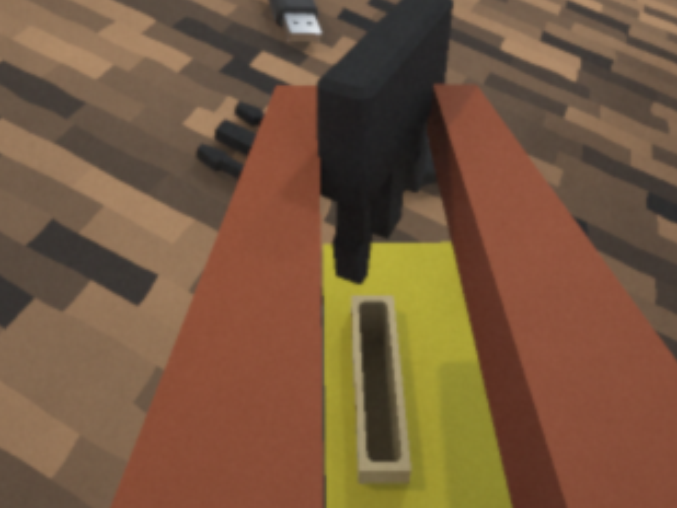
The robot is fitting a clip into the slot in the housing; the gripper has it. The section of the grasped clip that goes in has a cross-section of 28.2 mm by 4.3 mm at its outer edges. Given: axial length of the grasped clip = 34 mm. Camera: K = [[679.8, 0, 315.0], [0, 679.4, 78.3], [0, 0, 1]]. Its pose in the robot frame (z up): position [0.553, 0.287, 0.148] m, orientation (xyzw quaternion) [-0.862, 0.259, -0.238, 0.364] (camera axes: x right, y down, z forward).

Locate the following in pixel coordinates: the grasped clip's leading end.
[382, 226]

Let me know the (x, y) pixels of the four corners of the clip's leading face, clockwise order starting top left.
[399, 176], [423, 184], [361, 286], [333, 275]

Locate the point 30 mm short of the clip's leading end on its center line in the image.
[391, 58]

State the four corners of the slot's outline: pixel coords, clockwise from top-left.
[358, 301], [387, 301], [402, 462], [367, 462]

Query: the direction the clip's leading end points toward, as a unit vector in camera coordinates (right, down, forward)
[0.01, 0.86, 0.51]

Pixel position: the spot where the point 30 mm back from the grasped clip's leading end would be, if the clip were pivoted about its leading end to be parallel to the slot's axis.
[391, 78]

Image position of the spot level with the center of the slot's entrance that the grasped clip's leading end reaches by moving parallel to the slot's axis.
[374, 339]

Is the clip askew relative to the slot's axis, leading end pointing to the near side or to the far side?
near side

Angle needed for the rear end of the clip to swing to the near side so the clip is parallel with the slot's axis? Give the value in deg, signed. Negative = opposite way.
9.3

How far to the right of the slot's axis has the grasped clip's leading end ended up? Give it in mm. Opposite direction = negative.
-1.1

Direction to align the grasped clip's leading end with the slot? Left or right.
right

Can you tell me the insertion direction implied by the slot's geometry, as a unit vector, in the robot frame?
[0.19, -0.15, -0.97]

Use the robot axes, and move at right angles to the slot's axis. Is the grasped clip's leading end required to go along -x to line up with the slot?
yes

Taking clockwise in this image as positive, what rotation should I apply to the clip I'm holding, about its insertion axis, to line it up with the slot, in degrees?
-27.7°

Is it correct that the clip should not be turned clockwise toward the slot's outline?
Yes

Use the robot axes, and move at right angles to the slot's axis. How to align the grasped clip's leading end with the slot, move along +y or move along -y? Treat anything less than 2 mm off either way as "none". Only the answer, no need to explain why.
-y

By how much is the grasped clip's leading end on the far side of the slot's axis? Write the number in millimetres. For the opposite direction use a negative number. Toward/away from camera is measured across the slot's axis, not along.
6.7

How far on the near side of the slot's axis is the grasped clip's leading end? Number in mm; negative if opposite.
-6.7

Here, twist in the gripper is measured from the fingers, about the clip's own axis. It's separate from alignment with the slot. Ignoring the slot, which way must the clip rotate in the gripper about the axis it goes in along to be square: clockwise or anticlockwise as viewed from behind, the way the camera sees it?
anticlockwise

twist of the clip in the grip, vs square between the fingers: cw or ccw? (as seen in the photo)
cw

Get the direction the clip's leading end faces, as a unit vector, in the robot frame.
[0.07, -0.27, -0.96]
